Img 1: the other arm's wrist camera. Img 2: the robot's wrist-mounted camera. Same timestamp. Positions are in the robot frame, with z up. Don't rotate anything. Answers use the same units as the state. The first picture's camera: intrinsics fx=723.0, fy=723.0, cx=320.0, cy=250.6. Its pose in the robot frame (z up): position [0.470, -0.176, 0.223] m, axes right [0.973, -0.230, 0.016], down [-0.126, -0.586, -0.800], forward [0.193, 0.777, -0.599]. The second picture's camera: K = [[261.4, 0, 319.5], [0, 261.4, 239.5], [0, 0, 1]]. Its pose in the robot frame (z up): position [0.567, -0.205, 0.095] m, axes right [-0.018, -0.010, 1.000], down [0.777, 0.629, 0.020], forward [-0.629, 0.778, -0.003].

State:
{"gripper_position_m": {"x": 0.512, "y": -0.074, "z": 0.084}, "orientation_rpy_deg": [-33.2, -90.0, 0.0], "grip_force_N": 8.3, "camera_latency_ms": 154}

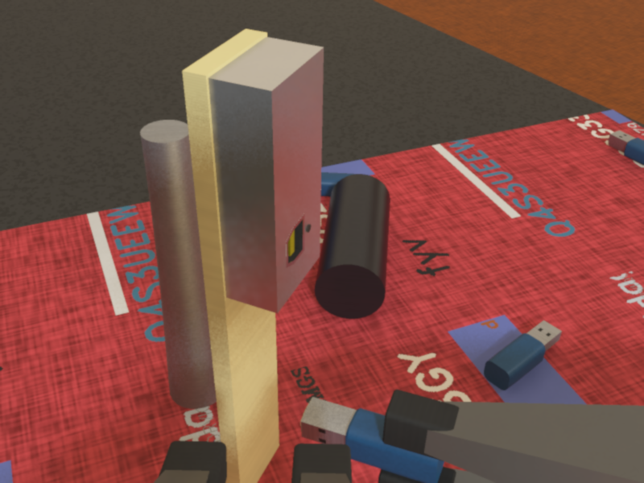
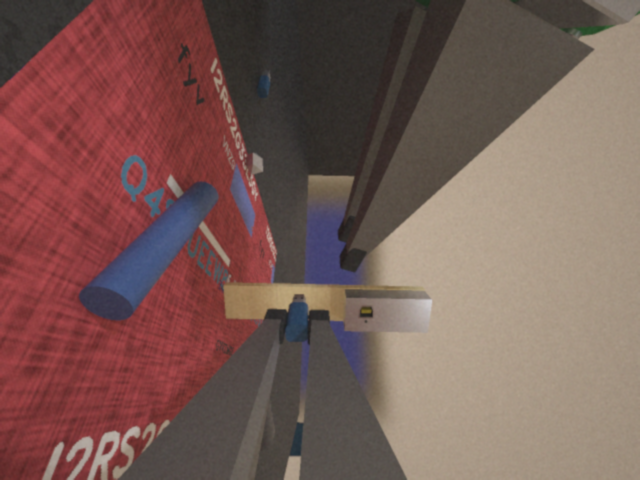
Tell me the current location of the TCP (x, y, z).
{"x": 0.512, "y": -0.074, "z": 0.084}
